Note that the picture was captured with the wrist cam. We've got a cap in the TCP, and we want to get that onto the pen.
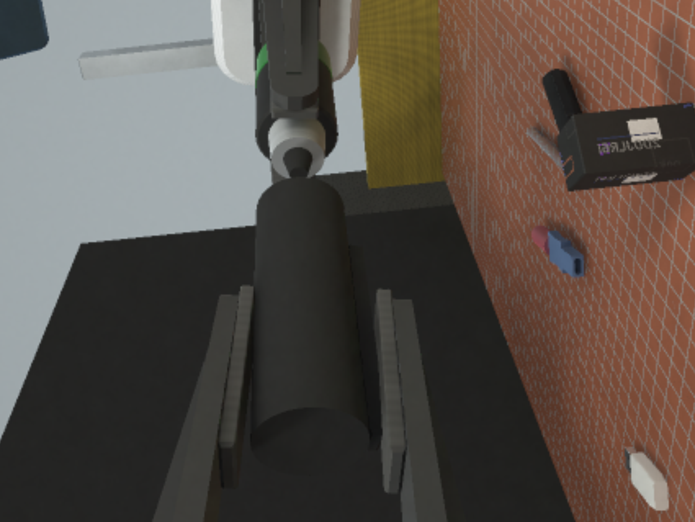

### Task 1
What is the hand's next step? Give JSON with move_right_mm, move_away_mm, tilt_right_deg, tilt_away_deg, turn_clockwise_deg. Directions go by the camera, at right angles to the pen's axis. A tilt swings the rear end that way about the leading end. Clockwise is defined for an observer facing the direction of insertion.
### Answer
{"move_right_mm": 0.0, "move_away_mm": 0.1, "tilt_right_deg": 0, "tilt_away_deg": 0, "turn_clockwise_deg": 0}
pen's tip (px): (298, 174)
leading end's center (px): (300, 210)
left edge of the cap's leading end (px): (256, 212)
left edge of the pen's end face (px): (289, 174)
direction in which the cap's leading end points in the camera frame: [-0.04, -0.61, 0.79]
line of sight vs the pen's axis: 39 degrees
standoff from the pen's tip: 10 mm
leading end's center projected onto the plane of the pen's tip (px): (298, 174)
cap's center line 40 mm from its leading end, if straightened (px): (308, 398)
